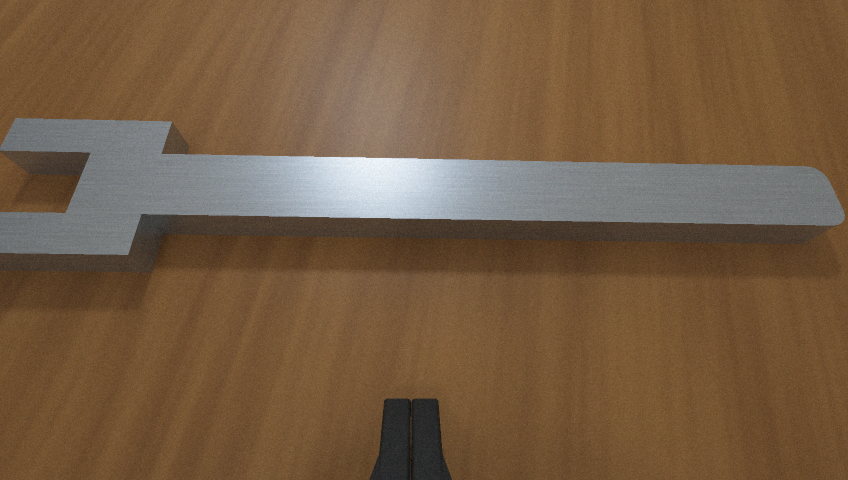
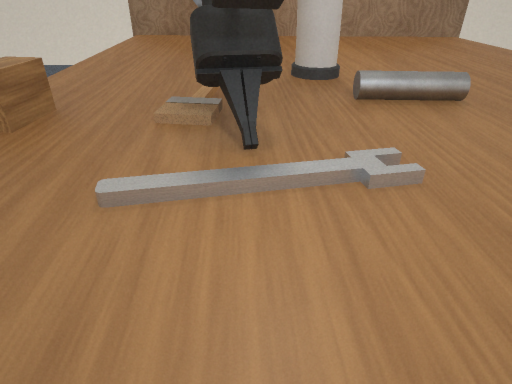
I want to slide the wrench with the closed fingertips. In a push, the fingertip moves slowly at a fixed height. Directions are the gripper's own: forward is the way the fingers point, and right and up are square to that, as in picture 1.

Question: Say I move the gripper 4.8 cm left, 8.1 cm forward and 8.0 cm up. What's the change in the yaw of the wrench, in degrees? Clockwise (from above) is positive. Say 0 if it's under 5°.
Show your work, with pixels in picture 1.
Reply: The push goes from [411, 416] to [283, 83].
In picture 1, it goes mostly up.
The center of mass is at [379, 198].
The push's line passes left of the center of mass.
Pushing up, left of the center of mass, turns it clockwise.
Answer: 18
